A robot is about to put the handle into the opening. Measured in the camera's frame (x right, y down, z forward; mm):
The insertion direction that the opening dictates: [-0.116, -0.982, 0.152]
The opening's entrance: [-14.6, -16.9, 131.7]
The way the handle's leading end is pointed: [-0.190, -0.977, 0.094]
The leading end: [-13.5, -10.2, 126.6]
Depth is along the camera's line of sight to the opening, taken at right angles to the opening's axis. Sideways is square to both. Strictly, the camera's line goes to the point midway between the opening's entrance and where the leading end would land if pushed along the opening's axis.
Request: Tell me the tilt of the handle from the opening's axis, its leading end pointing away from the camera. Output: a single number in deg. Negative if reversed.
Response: -2.9
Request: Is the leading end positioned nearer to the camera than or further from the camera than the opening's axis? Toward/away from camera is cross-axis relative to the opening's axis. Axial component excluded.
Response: nearer
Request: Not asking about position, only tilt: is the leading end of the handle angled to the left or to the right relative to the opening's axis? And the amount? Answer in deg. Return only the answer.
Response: left, 4.6°
